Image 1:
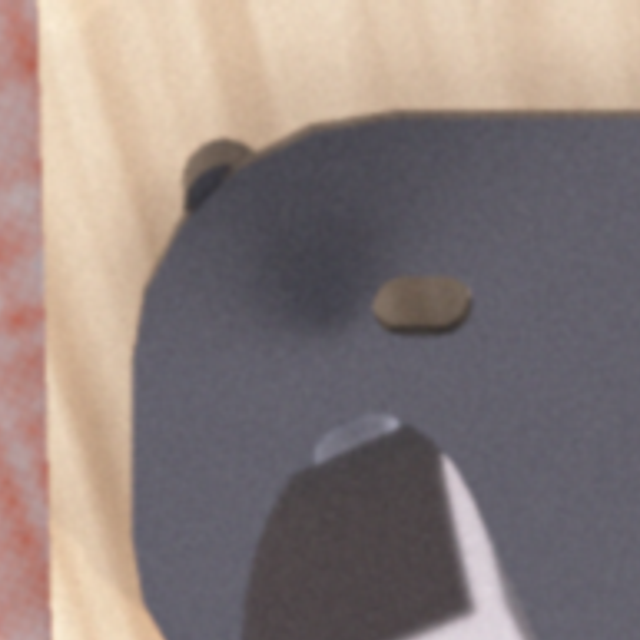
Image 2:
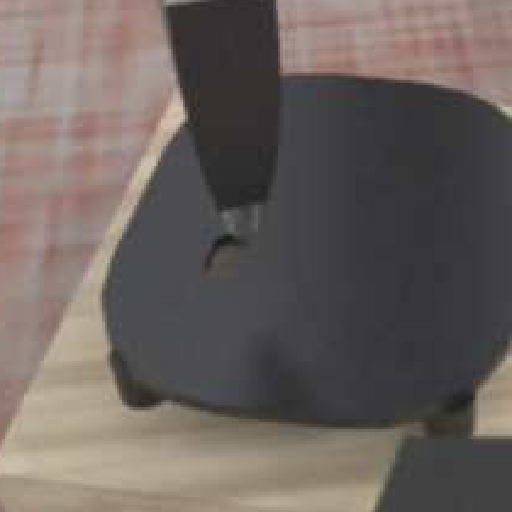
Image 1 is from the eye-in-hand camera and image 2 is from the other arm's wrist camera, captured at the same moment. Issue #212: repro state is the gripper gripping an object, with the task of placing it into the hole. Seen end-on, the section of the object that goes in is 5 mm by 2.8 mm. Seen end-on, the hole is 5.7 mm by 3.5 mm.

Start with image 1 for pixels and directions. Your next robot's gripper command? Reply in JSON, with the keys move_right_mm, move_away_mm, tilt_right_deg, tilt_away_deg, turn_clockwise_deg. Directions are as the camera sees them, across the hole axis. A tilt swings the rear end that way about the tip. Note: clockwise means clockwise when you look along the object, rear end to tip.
{"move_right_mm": 5.4, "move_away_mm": -2.4, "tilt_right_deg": 1, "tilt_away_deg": -2, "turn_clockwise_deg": 27}
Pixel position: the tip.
(355, 426)
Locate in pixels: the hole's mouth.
(423, 306)
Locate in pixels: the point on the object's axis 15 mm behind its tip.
(376, 551)
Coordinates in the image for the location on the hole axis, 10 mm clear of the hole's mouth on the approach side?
(443, 369)
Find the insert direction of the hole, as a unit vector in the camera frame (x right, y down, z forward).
[0.00, -0.54, 0.84]
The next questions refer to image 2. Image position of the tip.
(243, 234)
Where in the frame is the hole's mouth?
(226, 255)
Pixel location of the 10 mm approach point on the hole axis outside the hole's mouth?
(212, 182)
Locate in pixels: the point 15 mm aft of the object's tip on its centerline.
(227, 112)
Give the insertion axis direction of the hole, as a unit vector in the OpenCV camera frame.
[-0.05, 0.73, 0.69]
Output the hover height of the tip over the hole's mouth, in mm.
8.4
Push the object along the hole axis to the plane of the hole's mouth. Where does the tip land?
(253, 294)
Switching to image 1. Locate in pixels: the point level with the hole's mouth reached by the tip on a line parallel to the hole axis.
(343, 370)
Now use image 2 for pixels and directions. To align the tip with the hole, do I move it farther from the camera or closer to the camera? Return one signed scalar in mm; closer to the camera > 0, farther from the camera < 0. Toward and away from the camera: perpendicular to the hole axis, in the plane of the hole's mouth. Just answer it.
-5.6
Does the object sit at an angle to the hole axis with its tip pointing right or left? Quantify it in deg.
1 degree left
